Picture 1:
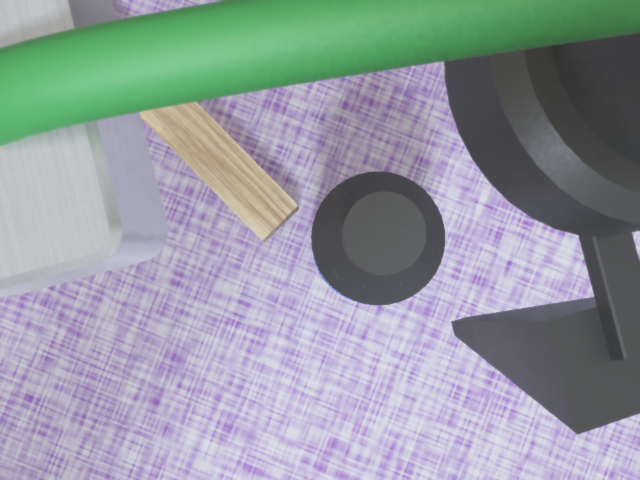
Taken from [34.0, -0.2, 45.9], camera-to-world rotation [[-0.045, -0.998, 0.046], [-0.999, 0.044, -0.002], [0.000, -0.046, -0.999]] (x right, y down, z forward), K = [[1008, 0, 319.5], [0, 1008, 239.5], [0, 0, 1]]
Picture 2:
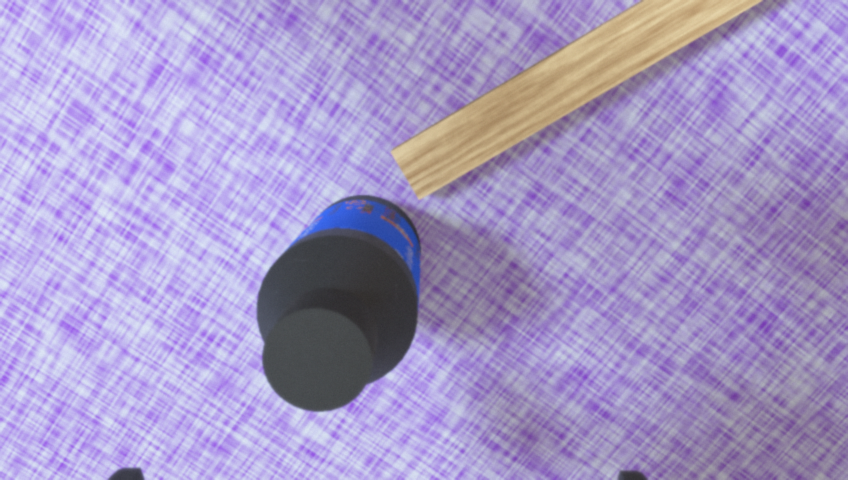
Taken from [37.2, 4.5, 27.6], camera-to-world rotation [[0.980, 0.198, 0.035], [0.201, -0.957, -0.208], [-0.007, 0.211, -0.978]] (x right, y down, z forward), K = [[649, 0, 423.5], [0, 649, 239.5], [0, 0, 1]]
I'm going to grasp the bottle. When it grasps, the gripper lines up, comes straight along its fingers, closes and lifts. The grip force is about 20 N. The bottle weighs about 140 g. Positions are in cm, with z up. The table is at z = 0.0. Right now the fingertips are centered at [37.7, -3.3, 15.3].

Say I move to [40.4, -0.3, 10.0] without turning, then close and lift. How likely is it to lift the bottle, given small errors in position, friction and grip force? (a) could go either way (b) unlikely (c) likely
b

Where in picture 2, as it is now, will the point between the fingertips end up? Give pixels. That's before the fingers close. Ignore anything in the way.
[507, 292]

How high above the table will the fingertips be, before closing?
10.0 cm

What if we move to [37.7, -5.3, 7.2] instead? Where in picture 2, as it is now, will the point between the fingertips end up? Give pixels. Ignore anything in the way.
[386, 392]
